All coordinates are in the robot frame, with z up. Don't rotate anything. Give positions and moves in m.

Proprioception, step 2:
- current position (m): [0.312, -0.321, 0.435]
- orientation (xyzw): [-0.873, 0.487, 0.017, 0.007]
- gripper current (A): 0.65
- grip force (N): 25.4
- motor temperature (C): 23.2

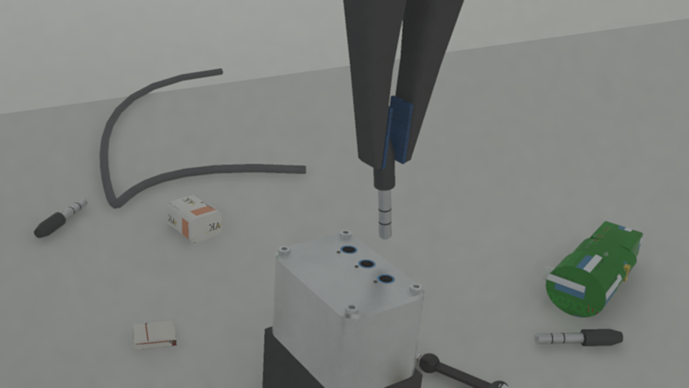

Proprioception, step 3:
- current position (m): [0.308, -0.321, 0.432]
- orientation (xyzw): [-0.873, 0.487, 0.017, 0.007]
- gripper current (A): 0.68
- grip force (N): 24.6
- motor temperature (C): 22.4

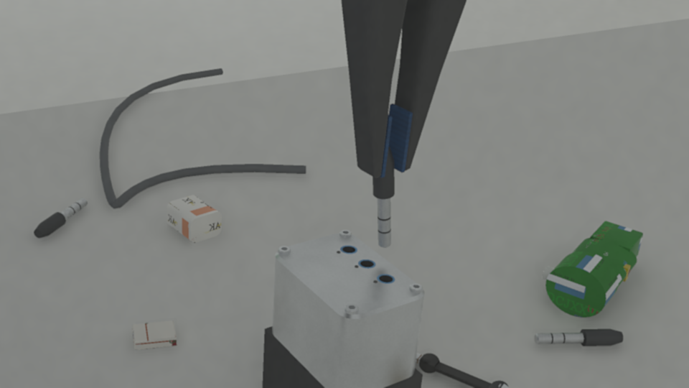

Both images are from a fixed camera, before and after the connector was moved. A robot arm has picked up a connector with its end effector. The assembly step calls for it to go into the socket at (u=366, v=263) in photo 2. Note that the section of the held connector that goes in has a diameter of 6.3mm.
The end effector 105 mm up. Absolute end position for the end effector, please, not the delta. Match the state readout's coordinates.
[0.308, -0.321, 0.537]

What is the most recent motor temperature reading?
22.4 C

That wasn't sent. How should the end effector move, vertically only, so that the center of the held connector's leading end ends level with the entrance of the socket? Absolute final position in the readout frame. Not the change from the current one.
[0.308, -0.321, 0.424]
